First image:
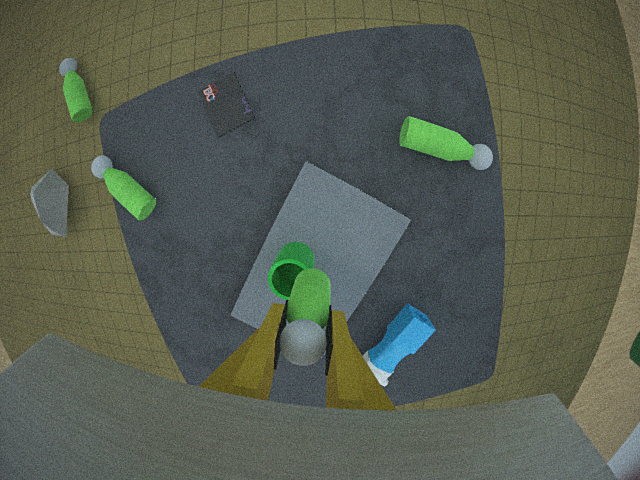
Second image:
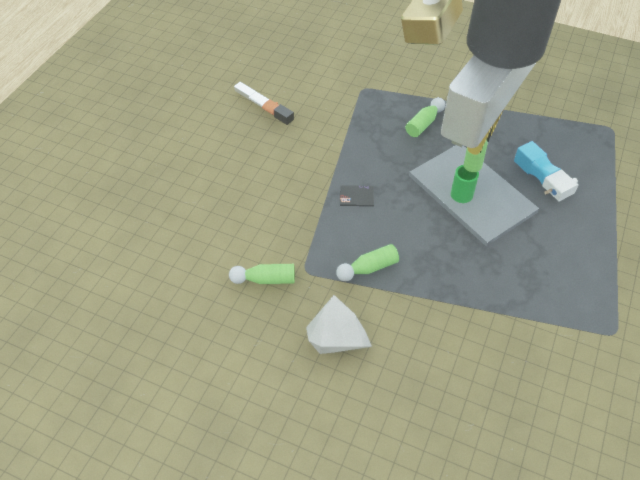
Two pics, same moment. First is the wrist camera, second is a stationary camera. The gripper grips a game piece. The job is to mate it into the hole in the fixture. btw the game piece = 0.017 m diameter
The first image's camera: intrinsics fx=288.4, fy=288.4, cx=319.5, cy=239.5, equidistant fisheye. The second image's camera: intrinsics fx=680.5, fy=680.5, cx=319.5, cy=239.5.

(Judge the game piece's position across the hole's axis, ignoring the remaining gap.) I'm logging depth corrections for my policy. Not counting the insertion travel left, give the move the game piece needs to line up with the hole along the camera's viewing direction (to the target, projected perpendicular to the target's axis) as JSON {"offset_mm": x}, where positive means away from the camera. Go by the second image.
{"offset_mm": -10}
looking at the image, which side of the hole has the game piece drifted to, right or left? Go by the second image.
right
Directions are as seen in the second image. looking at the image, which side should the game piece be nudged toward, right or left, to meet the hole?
left
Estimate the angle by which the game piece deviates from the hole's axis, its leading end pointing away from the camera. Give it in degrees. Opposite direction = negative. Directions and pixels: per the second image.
+1
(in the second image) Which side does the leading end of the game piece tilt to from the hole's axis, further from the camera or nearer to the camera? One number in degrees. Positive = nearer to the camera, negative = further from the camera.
-1
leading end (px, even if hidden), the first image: (312, 284)
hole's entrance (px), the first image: (289, 280)
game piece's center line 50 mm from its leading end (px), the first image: (302, 345)
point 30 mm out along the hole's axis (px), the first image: (280, 311)
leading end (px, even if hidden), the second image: (472, 165)
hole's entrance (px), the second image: (467, 173)
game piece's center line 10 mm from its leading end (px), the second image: (474, 158)
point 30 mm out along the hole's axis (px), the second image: (472, 149)
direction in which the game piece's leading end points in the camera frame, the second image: [0.04, 0.60, 0.80]
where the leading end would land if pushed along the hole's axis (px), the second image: (472, 165)
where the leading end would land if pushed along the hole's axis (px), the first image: (312, 284)
